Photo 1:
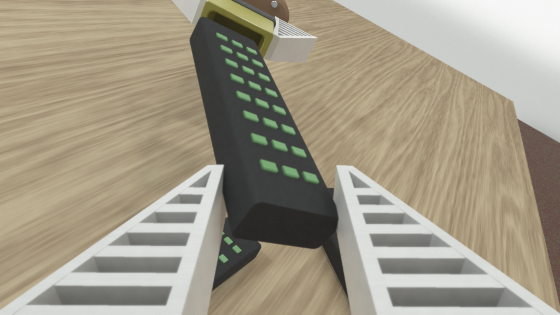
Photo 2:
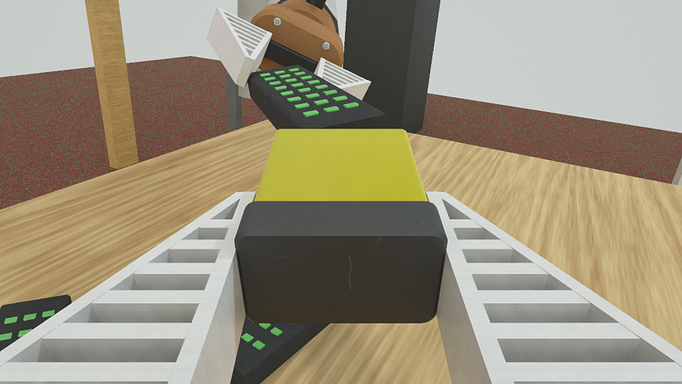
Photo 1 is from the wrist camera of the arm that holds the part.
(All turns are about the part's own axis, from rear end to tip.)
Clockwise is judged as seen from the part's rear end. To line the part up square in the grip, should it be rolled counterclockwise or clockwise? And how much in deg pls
counterclockwise, 32.9°

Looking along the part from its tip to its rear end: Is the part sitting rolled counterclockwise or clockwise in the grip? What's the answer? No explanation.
counterclockwise

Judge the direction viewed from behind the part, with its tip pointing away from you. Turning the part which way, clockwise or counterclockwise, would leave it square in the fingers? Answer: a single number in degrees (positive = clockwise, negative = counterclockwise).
-32.9

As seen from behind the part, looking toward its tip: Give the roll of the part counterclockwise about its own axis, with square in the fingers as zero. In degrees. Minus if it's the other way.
-32.9
